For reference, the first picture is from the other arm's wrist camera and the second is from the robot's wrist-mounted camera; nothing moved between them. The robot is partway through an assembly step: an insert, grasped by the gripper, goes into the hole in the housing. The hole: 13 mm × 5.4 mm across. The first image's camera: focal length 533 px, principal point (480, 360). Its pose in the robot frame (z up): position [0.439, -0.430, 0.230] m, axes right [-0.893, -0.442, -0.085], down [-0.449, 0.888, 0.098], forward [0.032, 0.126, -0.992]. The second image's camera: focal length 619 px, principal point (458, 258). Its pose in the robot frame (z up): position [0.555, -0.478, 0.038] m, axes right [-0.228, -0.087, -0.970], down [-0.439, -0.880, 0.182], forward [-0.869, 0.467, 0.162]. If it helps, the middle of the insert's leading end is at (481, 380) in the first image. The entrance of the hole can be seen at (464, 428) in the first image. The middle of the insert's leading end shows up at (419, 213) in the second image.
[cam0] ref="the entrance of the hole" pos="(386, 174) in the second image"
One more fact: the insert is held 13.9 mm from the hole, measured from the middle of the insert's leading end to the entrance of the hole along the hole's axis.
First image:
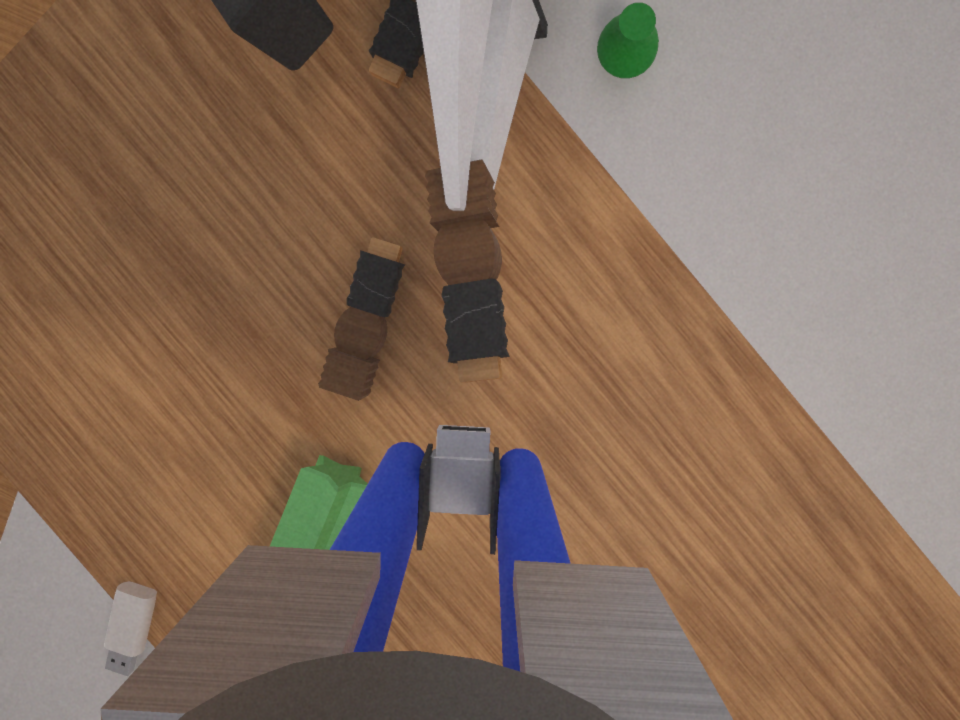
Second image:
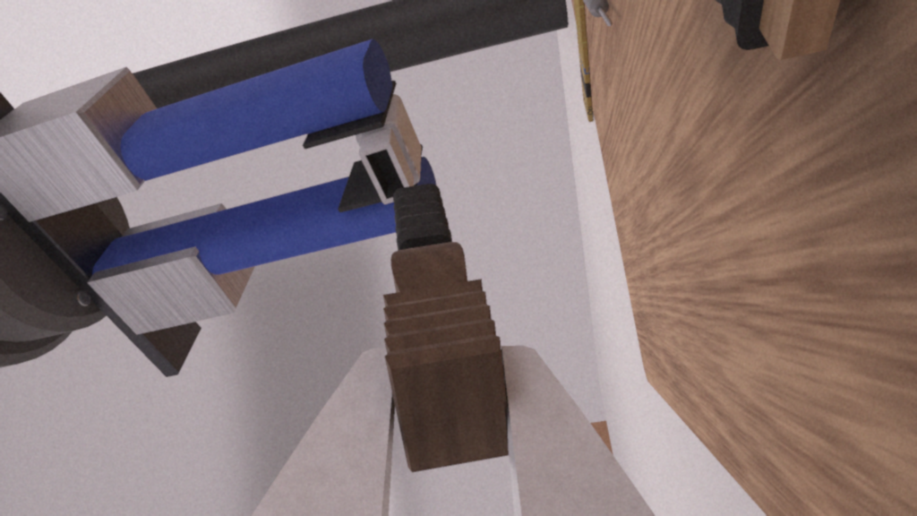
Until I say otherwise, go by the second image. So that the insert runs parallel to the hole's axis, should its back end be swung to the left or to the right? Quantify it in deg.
Left, 4.2°
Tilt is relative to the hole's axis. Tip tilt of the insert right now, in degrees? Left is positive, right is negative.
+4.2°
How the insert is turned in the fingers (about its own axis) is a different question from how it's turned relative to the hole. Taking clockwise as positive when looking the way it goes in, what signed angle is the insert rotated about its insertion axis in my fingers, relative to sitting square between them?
-6.2°
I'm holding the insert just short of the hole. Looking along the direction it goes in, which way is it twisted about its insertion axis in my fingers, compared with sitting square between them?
Counterclockwise
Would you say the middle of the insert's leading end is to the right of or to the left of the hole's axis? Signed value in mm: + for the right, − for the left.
8.3
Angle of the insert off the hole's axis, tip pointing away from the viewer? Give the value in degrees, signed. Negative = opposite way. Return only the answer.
12.0
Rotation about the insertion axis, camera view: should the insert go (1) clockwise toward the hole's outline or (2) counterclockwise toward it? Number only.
2
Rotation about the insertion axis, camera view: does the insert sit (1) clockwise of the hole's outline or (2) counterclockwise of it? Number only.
1
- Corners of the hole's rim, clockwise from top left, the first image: (443, 425), (485, 428), (485, 431), (441, 429)
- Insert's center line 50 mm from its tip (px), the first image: (465, 223)
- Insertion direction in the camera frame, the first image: [-0.06, 1.00, 0.07]
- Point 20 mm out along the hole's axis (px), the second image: (380, 223)
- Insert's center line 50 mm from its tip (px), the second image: (440, 341)
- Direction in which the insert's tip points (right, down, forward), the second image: [-0.12, -0.46, 0.88]
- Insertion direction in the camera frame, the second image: [-0.02, -0.63, 0.78]
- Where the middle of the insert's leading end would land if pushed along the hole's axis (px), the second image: (420, 180)
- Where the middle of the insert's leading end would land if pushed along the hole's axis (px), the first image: (478, 424)
